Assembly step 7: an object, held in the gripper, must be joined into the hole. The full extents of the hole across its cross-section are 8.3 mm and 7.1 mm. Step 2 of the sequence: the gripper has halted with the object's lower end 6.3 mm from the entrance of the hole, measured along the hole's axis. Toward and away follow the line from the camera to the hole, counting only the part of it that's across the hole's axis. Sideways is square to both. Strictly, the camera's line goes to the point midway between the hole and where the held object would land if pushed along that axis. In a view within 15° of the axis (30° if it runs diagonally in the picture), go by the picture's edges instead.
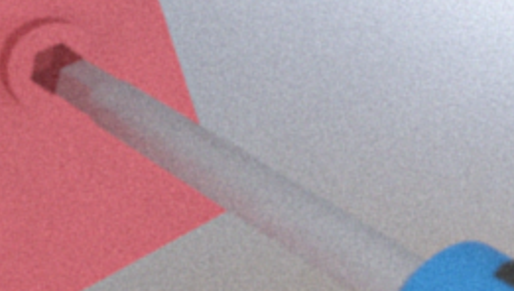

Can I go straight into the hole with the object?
Yes. It's lined up and straight, so guide it straight in.
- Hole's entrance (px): (57, 68)
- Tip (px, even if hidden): (78, 82)
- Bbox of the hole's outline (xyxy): [30, 43, 82, 93]
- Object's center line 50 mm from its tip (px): (279, 207)
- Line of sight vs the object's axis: 31°
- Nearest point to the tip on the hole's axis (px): (77, 81)
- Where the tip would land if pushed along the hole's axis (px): (58, 69)
